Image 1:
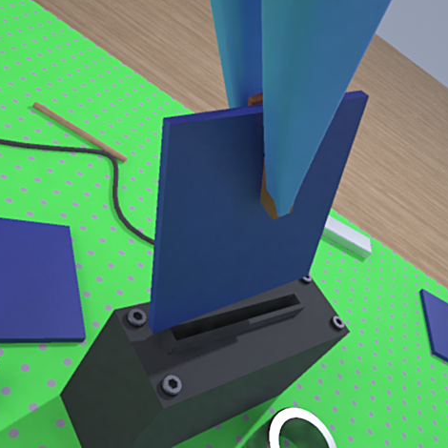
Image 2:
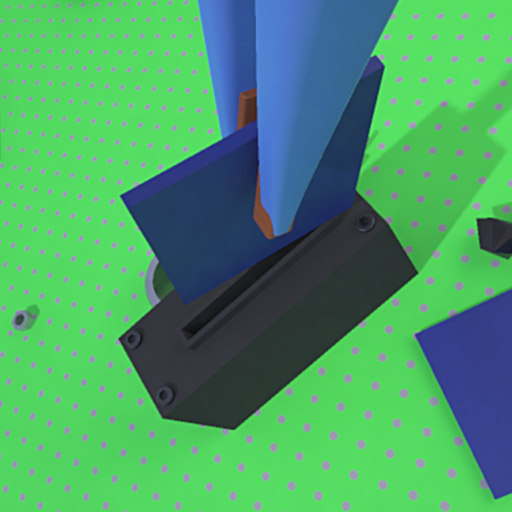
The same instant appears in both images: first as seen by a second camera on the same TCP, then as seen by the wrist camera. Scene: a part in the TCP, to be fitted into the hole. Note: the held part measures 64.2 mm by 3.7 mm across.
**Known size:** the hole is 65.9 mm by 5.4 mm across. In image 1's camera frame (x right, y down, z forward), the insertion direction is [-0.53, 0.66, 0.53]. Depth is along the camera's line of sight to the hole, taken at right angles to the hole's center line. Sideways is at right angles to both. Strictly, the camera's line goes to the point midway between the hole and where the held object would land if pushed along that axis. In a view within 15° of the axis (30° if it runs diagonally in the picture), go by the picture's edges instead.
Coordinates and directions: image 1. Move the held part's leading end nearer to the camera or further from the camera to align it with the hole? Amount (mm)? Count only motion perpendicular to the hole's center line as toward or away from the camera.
7.9 mm further

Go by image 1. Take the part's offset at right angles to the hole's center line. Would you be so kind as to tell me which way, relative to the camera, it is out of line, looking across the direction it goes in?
Toward the camera
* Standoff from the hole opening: 10.0 mm
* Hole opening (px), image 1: (242, 314)

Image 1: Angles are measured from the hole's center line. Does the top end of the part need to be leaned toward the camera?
No

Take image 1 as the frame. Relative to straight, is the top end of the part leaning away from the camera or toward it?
It leans 10 degrees toward the camera.

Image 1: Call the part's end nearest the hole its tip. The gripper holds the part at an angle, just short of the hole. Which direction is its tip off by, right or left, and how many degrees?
Right, 18 degrees

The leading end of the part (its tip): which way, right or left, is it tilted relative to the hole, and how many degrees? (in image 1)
Right, 18°
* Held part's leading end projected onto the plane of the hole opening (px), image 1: (221, 314)
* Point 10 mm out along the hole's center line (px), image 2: (242, 265)

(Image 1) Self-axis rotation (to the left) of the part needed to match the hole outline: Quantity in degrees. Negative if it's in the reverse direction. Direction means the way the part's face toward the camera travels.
-4
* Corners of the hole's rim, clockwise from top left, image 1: (169, 327), (294, 293), (301, 303), (176, 340)

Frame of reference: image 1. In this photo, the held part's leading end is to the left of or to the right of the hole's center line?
Left

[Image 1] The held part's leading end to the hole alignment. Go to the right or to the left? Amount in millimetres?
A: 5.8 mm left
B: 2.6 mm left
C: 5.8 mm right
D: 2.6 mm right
C
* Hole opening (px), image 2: (254, 273)
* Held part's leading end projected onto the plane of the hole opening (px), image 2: (279, 259)
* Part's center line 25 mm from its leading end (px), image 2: (265, 221)
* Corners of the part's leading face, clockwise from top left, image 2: (179, 296), (345, 198), (352, 206), (185, 305)
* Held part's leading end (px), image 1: (235, 298)
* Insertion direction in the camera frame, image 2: [0.39, 0.33, 0.86]
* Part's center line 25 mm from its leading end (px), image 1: (246, 247)
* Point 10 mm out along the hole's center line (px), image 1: (256, 298)
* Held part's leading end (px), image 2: (267, 250)

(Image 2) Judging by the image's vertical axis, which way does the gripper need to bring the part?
Down

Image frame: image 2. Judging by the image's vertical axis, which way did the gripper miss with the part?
Up

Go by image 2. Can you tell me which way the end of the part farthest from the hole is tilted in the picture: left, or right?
Right

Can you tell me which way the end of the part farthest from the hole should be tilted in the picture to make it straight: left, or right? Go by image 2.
Left
